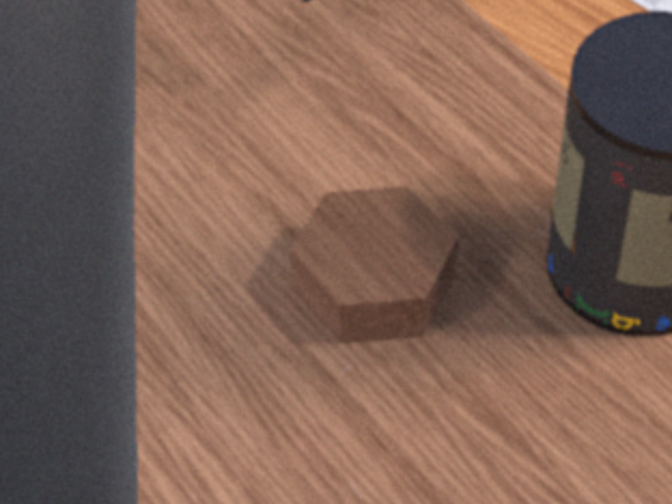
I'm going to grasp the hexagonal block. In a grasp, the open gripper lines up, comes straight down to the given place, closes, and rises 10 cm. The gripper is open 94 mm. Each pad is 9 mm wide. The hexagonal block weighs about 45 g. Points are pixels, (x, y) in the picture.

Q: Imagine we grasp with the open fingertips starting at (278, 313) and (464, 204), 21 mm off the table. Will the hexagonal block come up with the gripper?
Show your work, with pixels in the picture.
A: Way in: clear.
The fingers overlap it by 5 mm from their tips.
Width at the pads: 58 mm
Once gripped, the pads press on it head-on.
Weight: about 45 g
Center of mass: (374, 263), 2 mm horizontally from the middle of where it's gripped
The pads can hold that.
Answer: Yes.
